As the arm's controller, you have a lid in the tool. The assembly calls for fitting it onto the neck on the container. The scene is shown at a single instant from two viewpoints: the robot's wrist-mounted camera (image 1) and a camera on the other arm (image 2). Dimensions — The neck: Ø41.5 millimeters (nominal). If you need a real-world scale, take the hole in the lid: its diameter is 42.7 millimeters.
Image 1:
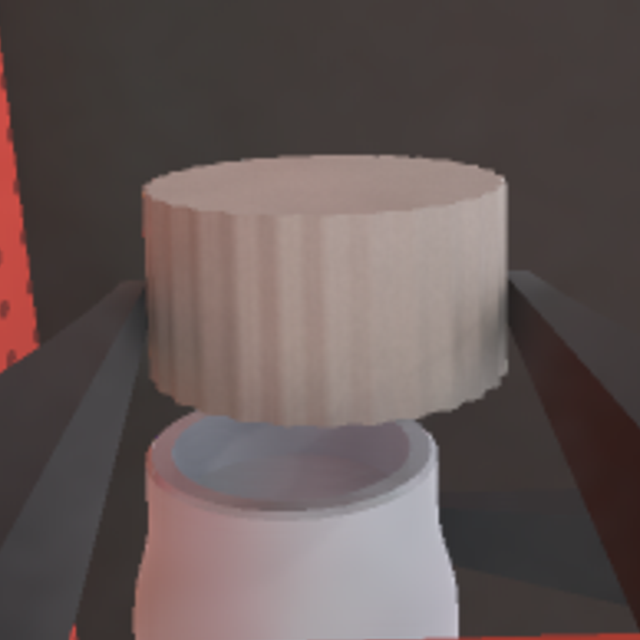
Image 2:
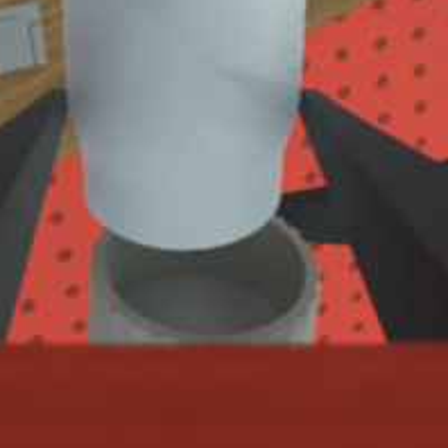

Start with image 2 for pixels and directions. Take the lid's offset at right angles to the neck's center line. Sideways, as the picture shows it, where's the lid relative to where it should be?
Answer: Too far right
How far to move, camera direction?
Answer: 5.1 mm away from the camera.
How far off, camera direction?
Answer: 5.1 mm too close to the camera.
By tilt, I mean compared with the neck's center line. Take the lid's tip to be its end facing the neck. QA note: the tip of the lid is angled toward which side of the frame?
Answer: Right
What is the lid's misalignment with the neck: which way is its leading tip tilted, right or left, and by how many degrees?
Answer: Right, 2 degrees
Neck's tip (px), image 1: (291, 445)
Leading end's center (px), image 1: (327, 362)
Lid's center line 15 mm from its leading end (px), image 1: (325, 255)
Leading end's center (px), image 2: (204, 260)
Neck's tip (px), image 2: (181, 188)
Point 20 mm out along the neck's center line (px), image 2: (181, 266)
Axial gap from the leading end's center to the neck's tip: 14.0 mm
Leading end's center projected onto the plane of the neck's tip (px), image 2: (205, 204)
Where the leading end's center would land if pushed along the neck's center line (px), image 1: (330, 458)
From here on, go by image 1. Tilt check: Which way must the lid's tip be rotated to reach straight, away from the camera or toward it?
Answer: The tip must be rotated 2° away from the camera.
